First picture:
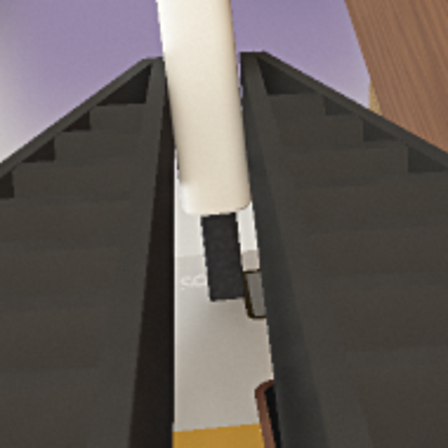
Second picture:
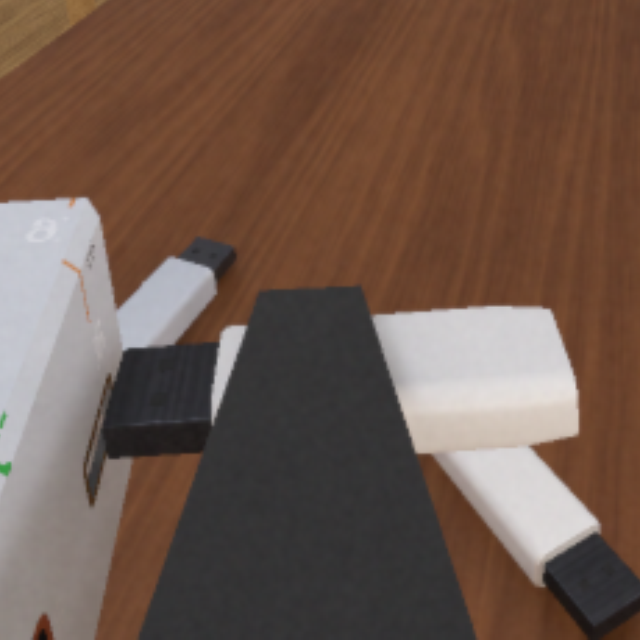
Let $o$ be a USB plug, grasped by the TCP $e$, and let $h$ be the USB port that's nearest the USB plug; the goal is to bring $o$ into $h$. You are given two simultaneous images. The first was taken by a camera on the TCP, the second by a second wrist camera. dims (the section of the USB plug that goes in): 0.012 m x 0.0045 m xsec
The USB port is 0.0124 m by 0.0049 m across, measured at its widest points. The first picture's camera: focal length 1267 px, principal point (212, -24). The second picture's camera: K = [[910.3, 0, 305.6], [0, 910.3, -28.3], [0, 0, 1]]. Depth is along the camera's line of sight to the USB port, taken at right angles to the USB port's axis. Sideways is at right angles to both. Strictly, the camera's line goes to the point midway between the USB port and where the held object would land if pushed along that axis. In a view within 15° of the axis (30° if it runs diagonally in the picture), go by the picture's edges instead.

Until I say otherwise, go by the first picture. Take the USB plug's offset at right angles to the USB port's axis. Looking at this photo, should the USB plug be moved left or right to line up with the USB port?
It should be moved right.
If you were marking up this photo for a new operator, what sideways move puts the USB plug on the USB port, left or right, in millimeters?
Right, 5.4 mm
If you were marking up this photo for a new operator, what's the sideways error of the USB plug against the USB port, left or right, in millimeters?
Left, 5.4 mm
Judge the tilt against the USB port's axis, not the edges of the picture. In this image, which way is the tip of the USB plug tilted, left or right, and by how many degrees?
Right, 2 degrees
